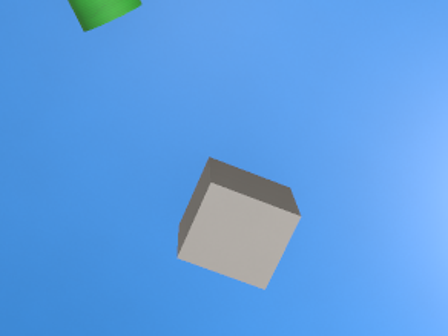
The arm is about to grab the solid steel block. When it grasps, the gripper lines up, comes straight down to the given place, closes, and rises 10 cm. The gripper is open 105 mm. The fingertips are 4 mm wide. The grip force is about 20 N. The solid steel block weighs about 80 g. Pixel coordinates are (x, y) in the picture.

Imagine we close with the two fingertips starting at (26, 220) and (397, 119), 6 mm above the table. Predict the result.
A finger catches its edge, and pushes it aside.
